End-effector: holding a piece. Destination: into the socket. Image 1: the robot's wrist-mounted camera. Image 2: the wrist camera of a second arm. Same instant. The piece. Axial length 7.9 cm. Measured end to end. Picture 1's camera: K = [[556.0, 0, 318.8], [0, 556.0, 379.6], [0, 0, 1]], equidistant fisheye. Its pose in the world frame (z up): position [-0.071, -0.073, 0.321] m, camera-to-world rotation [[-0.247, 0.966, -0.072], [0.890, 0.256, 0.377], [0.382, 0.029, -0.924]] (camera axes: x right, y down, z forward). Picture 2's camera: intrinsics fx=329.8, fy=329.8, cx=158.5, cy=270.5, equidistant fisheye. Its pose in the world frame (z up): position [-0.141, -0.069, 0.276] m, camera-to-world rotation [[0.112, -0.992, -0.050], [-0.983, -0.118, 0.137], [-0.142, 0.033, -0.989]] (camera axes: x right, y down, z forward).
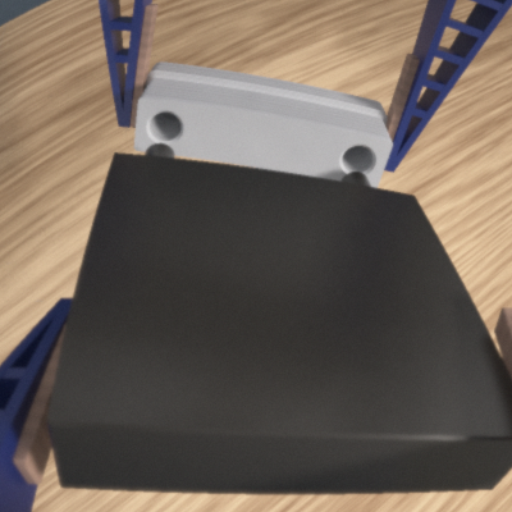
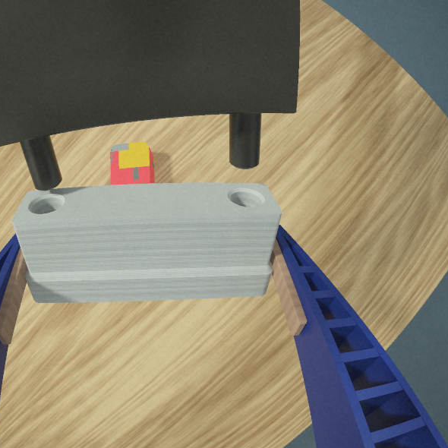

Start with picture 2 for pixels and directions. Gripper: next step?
Tilt the piece's rear end 5.5° right, pivoting on its tip. Move the piece 0.0045 m toward the camera. Then guide it straight in.

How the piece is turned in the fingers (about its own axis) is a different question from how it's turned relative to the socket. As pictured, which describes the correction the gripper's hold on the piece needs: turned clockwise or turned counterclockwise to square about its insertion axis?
It needs to be turned counterclockwise.
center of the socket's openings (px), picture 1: x=262, y=142
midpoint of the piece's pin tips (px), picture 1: x=259, y=167
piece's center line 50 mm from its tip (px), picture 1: x=284, y=312
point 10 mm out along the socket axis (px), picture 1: x=262, y=160
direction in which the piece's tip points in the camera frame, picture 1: [-0.16, -0.75, 0.64]
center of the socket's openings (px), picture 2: x=146, y=198
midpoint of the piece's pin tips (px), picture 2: x=144, y=171
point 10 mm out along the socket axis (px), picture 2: x=144, y=156
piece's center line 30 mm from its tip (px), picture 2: x=124, y=37
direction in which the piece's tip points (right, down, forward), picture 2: [0.10, 0.71, 0.69]
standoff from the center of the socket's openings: 0.0043 m
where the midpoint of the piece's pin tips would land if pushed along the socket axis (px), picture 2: x=144, y=188
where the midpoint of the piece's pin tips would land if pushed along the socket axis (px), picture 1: x=260, y=159
